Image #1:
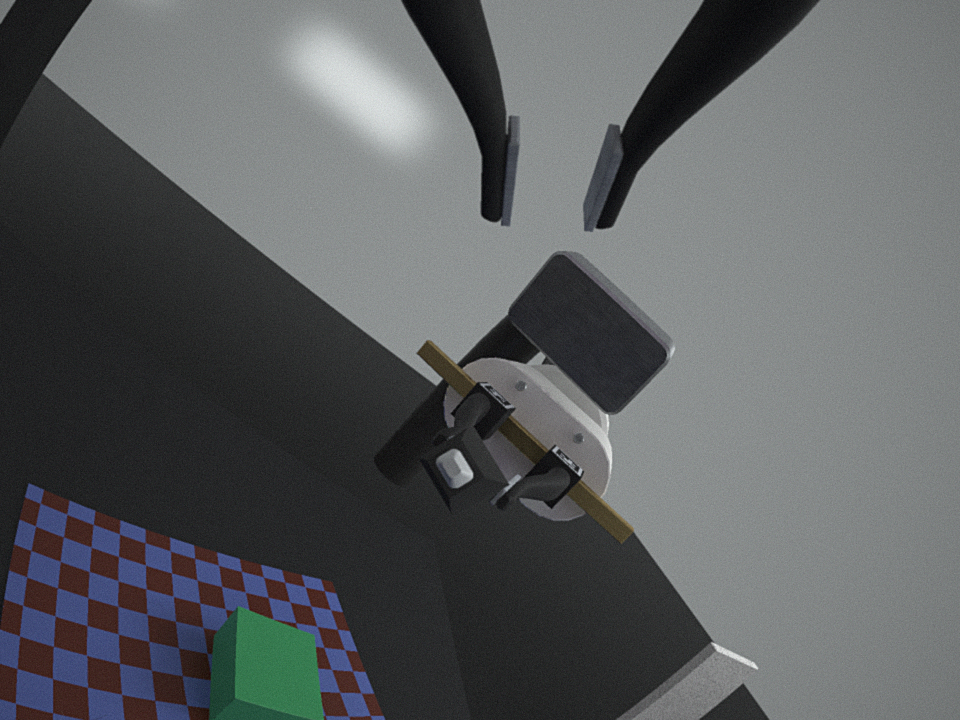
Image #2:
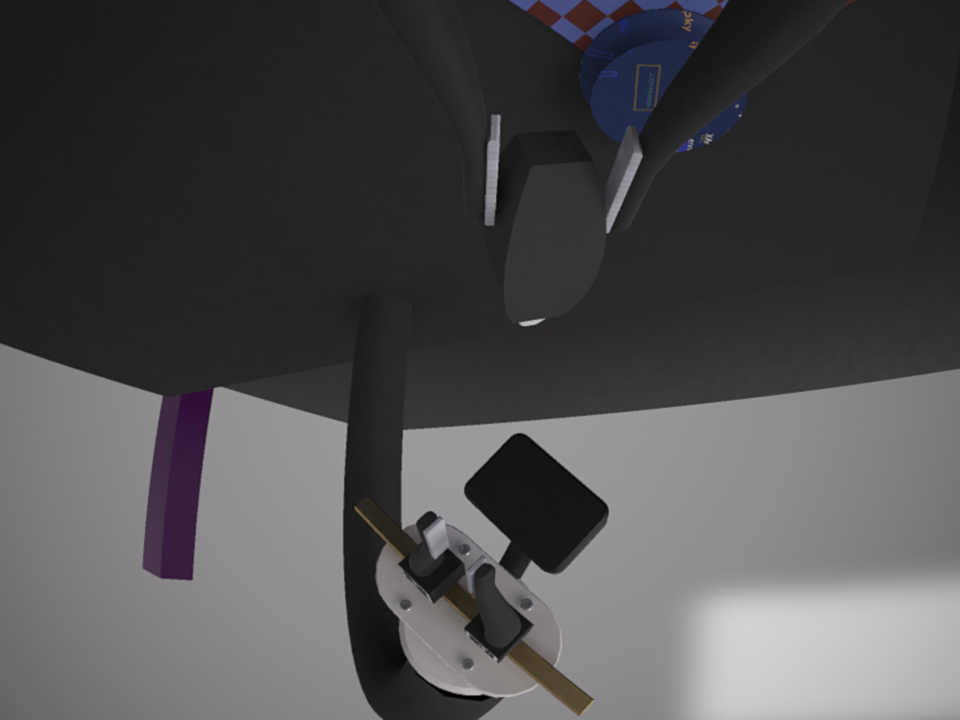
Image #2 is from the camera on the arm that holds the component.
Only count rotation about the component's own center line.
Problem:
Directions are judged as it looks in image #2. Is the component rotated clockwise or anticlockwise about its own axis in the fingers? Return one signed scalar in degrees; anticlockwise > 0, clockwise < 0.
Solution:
15
